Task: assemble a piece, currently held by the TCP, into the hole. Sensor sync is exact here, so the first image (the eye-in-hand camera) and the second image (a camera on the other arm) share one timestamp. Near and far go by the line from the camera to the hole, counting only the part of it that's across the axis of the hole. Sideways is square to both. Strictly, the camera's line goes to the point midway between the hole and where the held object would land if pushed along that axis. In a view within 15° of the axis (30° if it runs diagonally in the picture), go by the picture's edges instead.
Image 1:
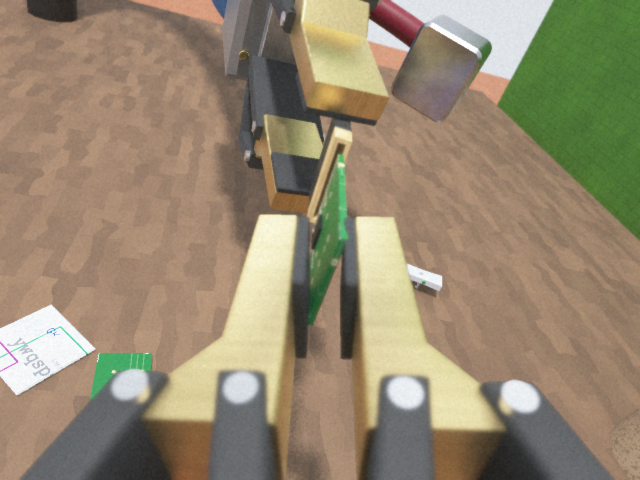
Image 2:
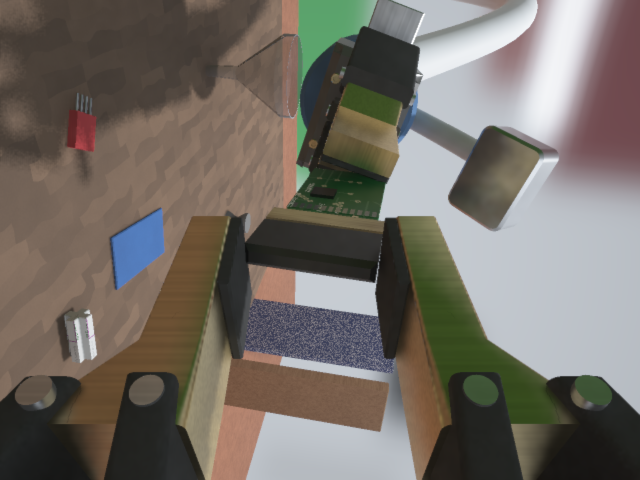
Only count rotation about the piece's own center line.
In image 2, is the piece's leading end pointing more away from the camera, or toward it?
toward
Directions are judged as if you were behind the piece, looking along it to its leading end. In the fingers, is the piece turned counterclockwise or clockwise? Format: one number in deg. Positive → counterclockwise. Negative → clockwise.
-16
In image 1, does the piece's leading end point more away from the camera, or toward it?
away
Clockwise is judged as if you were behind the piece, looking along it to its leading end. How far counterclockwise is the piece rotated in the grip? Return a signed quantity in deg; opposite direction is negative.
-16
